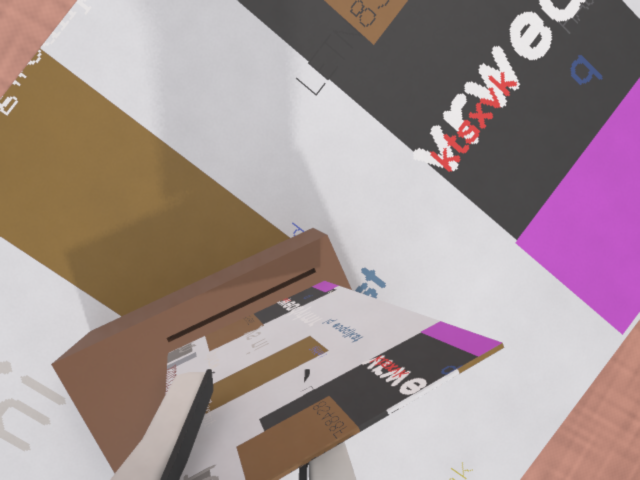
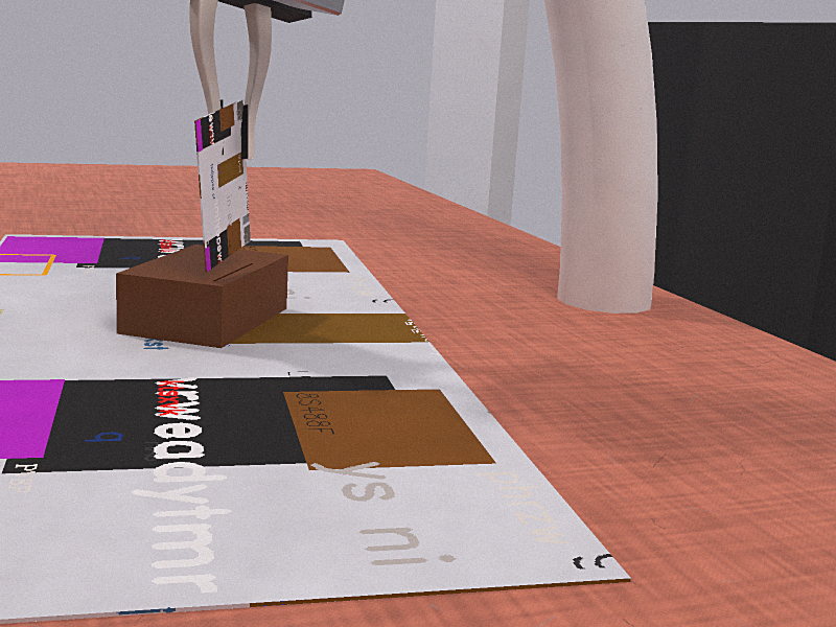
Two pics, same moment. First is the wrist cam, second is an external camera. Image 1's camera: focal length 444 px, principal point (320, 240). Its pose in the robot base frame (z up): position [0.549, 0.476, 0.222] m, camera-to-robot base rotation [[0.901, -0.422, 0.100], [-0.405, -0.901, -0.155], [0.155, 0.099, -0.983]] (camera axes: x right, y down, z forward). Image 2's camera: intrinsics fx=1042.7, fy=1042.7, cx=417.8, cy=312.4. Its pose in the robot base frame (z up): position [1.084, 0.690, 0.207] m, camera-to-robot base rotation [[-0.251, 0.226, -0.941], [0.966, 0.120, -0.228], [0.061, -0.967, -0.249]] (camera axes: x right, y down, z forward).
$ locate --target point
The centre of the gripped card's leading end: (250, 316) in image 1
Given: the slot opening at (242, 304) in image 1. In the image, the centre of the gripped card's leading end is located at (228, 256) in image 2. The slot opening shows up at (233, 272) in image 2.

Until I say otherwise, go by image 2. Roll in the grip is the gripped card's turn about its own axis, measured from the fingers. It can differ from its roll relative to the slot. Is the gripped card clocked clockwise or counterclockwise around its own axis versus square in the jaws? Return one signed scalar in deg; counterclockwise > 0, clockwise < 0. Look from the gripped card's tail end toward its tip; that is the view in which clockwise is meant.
22
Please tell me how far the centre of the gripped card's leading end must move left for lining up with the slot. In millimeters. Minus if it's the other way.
-3.0
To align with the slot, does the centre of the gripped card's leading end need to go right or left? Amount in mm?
Right, 3.0 mm
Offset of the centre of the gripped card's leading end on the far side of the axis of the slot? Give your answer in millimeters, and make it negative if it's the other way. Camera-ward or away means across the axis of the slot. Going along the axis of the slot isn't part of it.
-0.6
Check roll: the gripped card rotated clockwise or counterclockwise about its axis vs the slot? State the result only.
Clockwise
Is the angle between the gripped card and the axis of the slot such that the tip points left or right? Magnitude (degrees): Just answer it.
Right, 4 degrees
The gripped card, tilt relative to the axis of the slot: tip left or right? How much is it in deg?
Right, 4 degrees
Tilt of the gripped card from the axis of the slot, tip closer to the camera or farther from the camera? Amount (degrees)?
Farther, 9 degrees
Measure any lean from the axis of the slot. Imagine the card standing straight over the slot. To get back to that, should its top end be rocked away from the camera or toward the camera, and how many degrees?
Away from the camera, 9 degrees.
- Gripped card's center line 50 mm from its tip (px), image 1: (288, 359)
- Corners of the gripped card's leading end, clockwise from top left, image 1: (172, 350), (320, 282), (321, 284), (173, 353)
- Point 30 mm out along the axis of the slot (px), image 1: (241, 330)
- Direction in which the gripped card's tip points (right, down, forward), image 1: [-0.31, -0.02, 0.95]
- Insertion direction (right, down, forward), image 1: [-0.16, -0.10, 0.98]
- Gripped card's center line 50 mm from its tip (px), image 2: (223, 173)
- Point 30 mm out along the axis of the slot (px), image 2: (234, 221)
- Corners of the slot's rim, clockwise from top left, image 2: (212, 280), (250, 263), (253, 263), (215, 281)
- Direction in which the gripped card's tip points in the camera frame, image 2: [-0.02, 0.91, 0.41]
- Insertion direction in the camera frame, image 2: [-0.06, 0.97, 0.25]
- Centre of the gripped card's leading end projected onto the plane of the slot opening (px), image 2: (228, 272)
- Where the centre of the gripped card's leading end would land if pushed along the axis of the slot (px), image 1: (250, 308)
